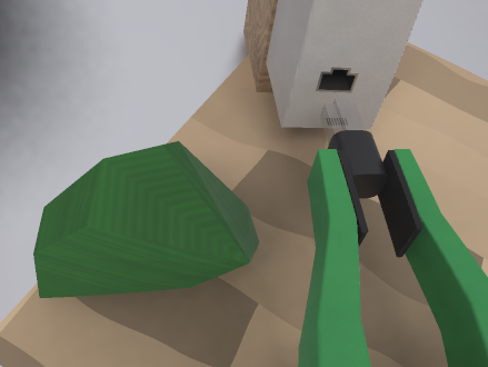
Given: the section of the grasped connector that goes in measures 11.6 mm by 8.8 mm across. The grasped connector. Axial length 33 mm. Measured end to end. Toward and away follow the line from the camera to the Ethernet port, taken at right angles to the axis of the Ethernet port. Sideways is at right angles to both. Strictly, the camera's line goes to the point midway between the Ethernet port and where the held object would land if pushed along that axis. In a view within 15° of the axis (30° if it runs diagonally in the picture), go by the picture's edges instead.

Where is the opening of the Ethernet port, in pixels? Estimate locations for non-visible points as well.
(336, 82)
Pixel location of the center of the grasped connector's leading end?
(337, 110)
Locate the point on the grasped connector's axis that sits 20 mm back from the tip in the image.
(353, 154)
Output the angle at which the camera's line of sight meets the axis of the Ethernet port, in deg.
44
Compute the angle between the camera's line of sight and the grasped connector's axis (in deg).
48
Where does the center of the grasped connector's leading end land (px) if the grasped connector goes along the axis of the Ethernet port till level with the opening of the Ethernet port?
(331, 92)
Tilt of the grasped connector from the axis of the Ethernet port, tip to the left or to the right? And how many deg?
1° left
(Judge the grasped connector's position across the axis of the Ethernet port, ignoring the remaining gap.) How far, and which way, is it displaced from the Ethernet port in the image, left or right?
3.0 mm left
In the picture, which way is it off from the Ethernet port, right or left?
left
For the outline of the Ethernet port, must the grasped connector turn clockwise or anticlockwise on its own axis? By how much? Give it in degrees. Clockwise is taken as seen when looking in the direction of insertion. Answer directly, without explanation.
1° clockwise
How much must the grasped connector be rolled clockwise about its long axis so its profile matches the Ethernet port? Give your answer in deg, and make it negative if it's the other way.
+1
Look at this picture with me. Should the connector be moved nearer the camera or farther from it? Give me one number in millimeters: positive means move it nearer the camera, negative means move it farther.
+3.7 mm
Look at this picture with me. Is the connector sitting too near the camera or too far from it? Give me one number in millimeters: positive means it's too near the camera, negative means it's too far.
-3.7 mm
